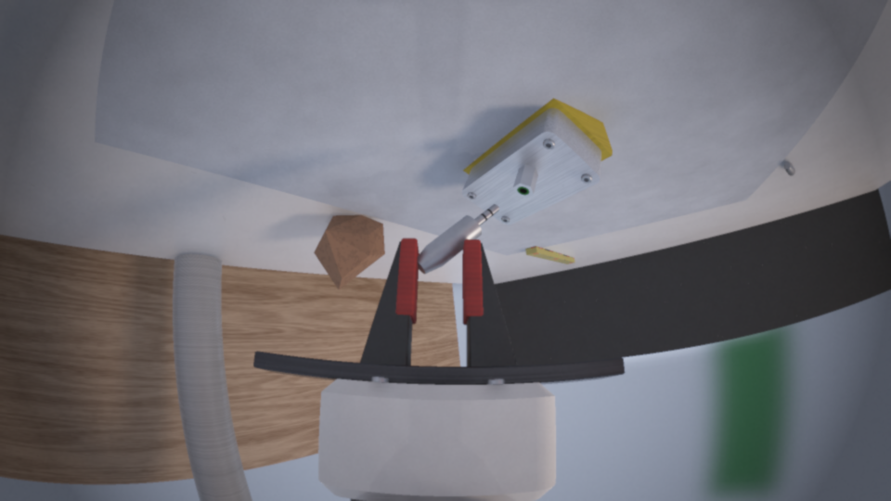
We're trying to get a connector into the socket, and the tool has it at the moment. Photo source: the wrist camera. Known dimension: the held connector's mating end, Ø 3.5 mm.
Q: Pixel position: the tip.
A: (497, 206)

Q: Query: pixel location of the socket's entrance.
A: (523, 190)

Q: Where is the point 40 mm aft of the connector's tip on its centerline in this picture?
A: (422, 265)

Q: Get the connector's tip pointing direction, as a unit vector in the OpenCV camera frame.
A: [0.74, -0.58, 0.33]

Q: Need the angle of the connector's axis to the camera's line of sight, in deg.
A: 59 deg

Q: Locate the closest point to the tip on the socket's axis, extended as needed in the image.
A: (516, 215)

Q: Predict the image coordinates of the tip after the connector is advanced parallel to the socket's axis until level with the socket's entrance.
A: (505, 182)

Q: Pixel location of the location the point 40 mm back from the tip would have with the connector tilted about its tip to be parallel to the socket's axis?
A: (466, 294)

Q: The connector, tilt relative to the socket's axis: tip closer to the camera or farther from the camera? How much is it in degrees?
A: Farther, 1 deg

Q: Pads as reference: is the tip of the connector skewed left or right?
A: Right

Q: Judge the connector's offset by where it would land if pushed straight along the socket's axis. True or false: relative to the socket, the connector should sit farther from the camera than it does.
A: True
